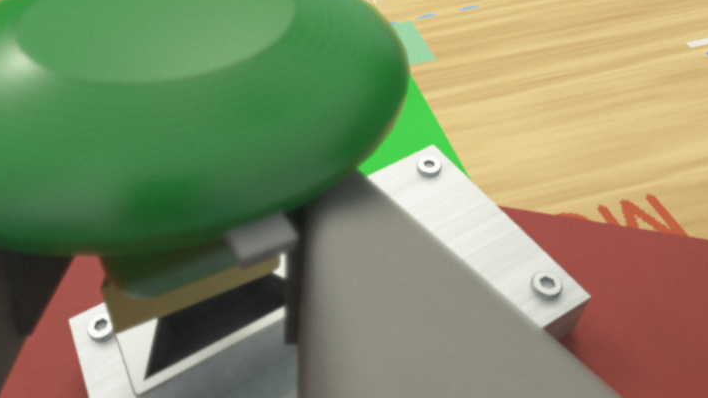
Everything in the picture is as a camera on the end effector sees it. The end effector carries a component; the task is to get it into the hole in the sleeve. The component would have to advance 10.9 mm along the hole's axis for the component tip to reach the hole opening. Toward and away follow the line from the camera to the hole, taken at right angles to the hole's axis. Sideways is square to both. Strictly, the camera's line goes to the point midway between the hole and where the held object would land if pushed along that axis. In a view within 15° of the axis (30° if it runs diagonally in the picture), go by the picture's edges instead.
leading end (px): (192, 280)
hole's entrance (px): (219, 309)
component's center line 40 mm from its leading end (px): (168, 63)
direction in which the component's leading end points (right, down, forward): [-0.06, 0.74, 0.67]
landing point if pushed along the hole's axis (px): (206, 315)
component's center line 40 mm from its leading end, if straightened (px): (110, 73)
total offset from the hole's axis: 0.2 cm
